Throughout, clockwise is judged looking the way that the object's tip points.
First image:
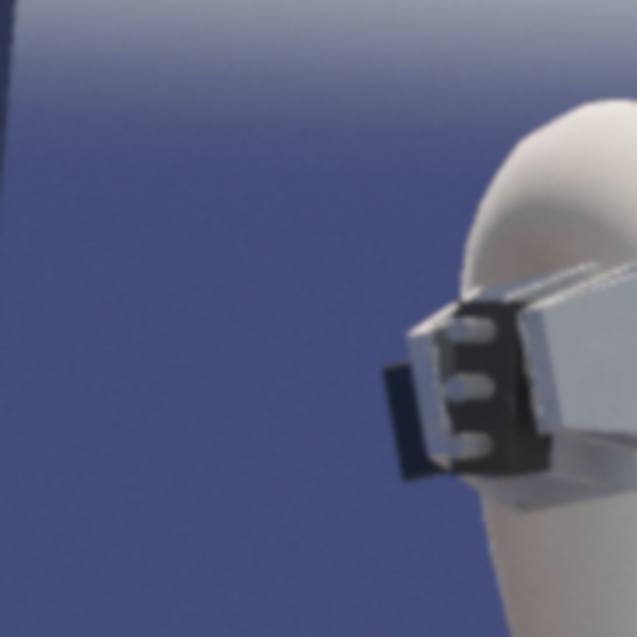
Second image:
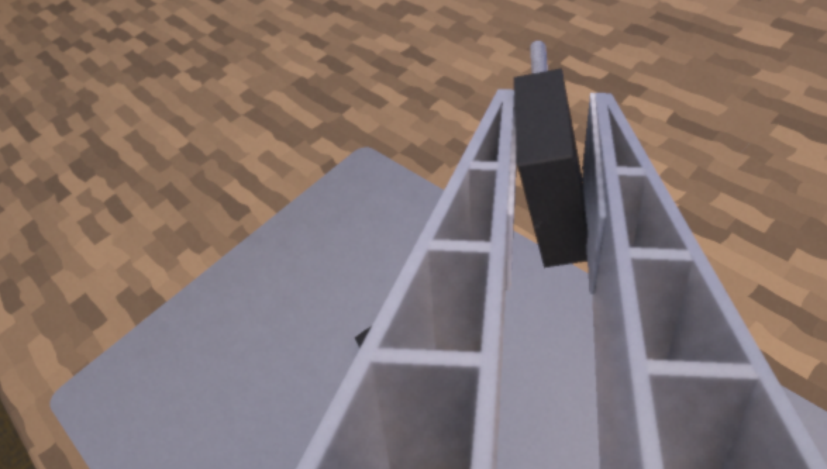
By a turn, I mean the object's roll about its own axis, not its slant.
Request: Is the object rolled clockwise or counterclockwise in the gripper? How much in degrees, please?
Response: counterclockwise, 13 degrees
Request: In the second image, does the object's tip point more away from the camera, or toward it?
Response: away
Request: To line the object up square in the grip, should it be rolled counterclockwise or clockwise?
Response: clockwise
